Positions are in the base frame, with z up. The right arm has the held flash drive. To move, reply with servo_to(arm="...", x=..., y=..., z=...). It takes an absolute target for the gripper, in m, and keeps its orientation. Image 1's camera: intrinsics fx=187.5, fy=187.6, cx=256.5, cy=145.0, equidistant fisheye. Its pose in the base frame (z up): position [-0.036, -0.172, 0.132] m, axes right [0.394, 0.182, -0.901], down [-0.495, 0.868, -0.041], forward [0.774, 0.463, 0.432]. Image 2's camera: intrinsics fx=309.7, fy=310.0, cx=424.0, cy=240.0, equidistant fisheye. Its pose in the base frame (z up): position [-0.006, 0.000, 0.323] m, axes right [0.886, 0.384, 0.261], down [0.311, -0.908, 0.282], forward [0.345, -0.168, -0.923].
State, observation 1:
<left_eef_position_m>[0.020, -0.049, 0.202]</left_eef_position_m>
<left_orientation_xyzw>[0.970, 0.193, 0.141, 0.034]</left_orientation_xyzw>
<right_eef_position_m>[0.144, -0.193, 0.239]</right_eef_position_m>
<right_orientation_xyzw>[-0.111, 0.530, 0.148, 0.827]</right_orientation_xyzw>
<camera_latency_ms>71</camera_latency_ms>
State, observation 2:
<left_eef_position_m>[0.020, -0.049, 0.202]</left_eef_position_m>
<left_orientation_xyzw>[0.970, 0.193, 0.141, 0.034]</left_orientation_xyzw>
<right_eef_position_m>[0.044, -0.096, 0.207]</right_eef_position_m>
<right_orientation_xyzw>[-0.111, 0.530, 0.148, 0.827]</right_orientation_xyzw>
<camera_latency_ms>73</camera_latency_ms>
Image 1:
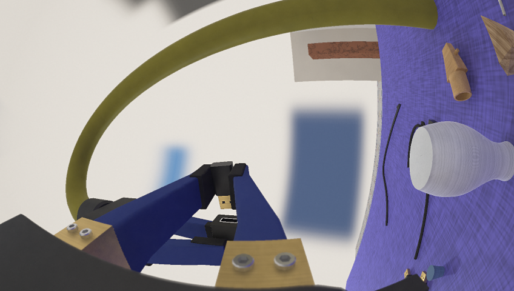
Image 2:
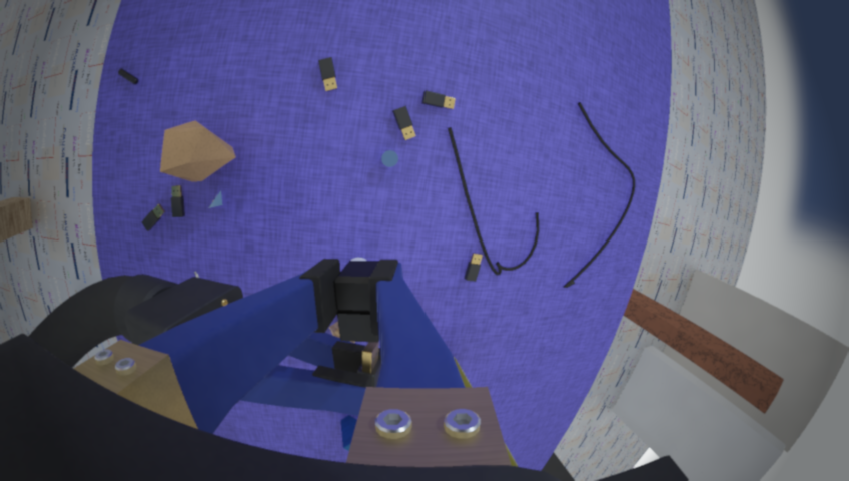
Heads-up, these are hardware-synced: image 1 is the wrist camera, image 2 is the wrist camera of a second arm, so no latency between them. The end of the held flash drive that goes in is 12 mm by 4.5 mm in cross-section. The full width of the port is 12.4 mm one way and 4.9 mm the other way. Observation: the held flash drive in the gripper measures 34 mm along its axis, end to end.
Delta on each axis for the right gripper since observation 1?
[-0.100, 0.097, -0.032]
